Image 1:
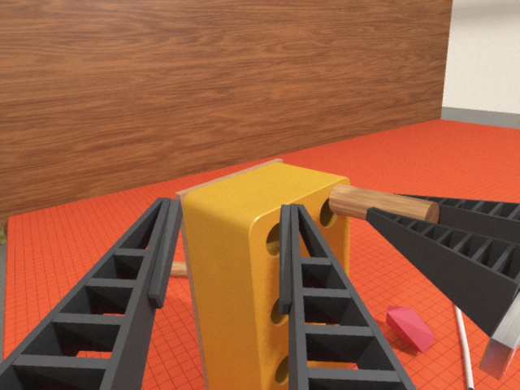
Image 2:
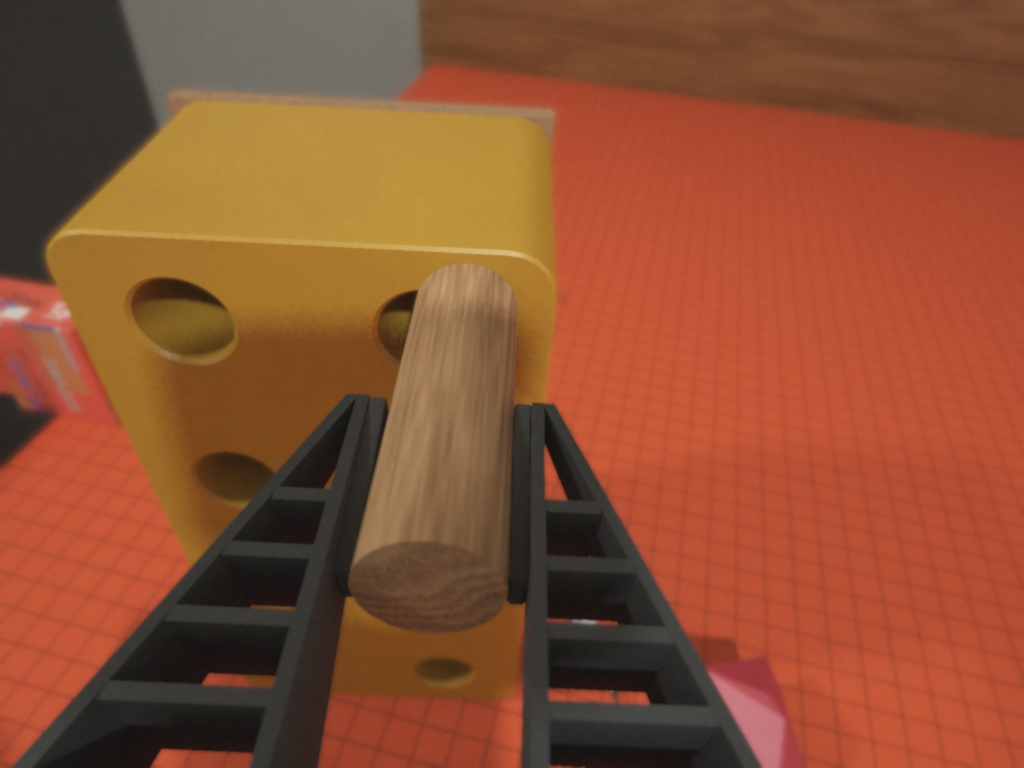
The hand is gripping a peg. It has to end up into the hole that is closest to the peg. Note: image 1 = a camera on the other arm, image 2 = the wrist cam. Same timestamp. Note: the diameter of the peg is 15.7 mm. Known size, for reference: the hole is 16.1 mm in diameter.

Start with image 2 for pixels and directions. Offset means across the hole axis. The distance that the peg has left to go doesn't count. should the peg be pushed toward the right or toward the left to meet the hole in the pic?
toward the left

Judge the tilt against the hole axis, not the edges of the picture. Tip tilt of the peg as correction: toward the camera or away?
As correction, the tip should be tilted 2° toward the camera.

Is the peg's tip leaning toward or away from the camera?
It's leaning away from the camera.

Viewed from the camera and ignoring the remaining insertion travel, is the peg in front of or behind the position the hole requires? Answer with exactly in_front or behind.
in_front

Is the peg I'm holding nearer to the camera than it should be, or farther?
It's nearer than it should be.

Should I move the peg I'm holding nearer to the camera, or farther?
I should move it farther.
